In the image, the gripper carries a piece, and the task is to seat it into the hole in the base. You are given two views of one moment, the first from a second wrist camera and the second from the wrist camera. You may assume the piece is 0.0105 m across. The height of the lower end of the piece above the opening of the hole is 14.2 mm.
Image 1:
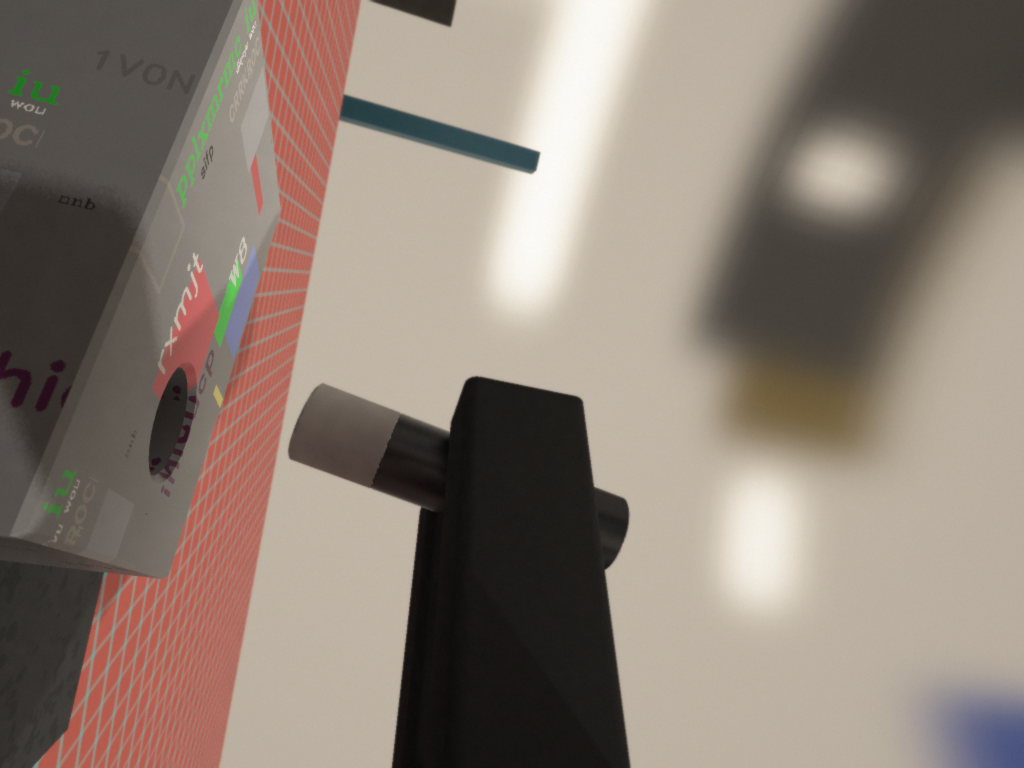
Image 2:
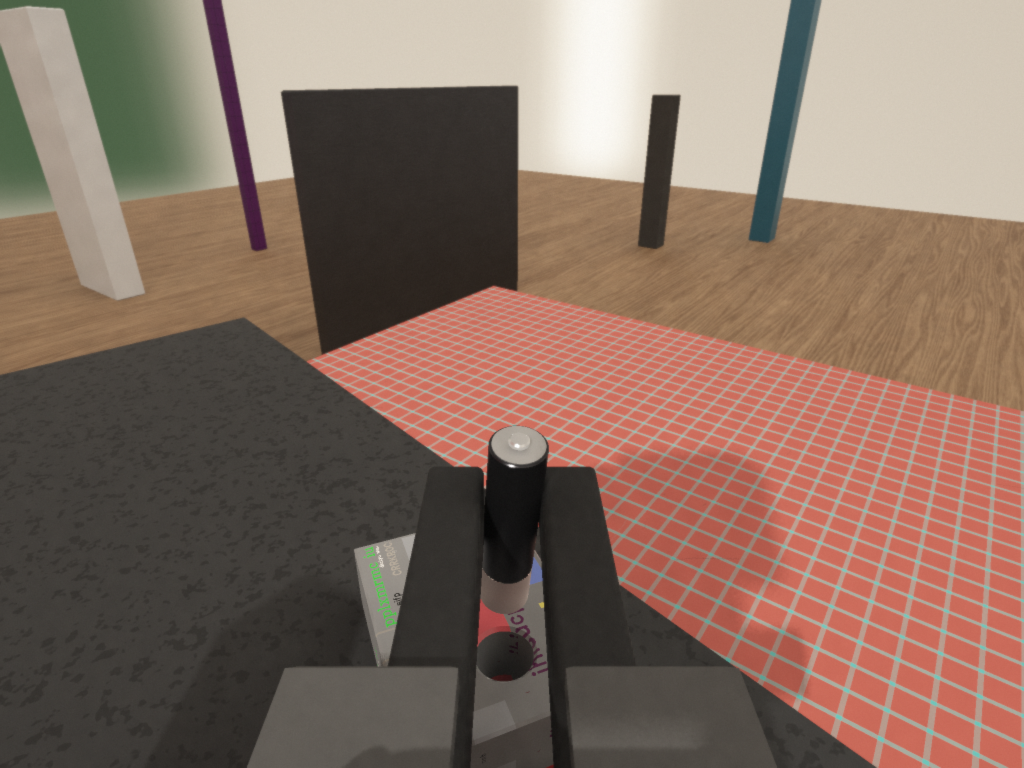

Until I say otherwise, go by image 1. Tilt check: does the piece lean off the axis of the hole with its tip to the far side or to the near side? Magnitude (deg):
4° to the far side

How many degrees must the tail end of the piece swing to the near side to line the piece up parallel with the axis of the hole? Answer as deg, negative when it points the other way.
-4
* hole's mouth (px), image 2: (504, 652)
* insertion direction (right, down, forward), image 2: [0.00, 0.89, 0.45]
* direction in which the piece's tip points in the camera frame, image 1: [-0.92, -0.37, -0.13]
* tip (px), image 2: (503, 593)

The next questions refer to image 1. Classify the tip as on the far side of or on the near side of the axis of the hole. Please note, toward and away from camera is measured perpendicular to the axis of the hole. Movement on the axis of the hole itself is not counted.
far side

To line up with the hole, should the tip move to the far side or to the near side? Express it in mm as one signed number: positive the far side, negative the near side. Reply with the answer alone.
-2.2
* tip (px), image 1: (304, 419)
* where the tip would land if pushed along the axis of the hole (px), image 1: (186, 399)

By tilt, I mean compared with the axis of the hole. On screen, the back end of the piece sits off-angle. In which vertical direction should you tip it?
Up

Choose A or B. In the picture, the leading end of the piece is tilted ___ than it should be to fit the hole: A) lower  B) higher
B
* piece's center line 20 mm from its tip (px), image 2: (509, 533)
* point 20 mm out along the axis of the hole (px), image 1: (345, 450)
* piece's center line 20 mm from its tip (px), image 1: (449, 474)
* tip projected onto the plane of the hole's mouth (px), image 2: (504, 638)
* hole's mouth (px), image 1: (174, 422)
